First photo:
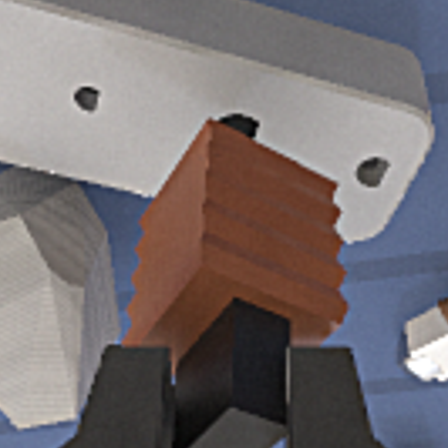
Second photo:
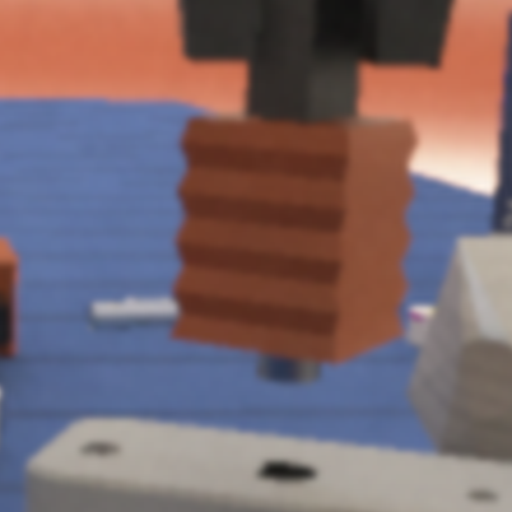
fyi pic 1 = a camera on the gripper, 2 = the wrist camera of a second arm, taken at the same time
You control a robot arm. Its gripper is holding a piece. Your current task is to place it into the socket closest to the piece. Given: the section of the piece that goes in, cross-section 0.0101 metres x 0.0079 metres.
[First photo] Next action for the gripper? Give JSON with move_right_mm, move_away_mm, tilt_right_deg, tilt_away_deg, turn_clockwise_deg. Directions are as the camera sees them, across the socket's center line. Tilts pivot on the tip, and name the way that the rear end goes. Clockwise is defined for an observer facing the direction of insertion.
{"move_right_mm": -0.3, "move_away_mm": 1.4, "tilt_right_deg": 0, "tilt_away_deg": 0, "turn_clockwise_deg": -15}
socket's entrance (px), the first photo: [237, 137]
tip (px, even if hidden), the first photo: [237, 181]
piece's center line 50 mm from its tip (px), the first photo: [229, 403]
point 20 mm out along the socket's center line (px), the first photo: [234, 205]
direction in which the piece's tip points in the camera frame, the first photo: [0.00, -0.78, 0.63]
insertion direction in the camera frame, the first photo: [0.00, -0.78, 0.63]
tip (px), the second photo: [286, 376]
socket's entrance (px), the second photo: [281, 471]
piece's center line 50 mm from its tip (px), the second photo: [307, 35]
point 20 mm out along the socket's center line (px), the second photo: [289, 341]
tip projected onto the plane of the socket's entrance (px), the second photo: [280, 473]
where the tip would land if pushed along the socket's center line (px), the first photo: [239, 131]

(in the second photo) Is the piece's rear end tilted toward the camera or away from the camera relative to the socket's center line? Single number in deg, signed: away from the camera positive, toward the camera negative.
0.0
